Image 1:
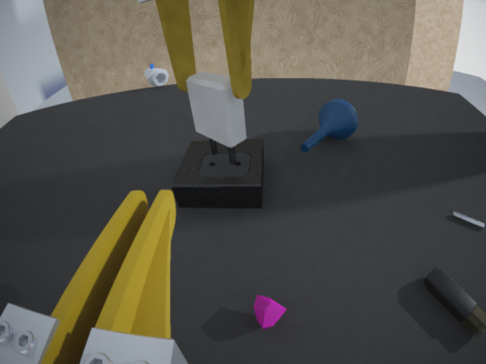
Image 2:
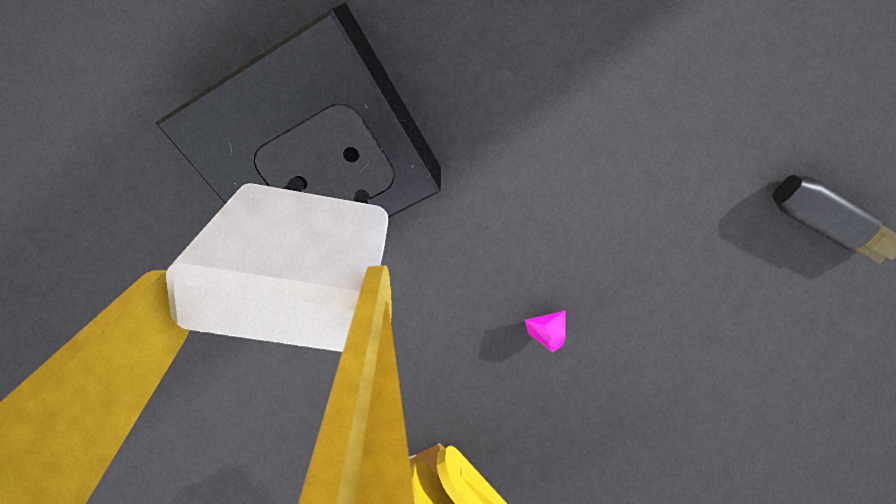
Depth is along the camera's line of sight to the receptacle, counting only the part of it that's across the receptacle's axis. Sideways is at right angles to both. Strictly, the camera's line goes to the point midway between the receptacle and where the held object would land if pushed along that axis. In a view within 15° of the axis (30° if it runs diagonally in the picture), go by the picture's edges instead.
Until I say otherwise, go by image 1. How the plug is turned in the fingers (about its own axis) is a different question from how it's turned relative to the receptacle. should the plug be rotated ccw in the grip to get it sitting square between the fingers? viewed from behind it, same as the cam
yes

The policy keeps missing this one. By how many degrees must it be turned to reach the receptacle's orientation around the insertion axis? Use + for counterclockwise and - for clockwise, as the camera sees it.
40°

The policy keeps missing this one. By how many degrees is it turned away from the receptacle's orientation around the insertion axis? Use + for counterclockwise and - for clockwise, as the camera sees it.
-40°

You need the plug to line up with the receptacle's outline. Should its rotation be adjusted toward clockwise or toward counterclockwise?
It should be adjusted toward counterclockwise.

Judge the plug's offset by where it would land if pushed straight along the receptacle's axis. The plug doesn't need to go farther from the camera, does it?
Yes, it does.

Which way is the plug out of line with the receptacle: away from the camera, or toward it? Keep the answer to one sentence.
It is out of line toward the camera.
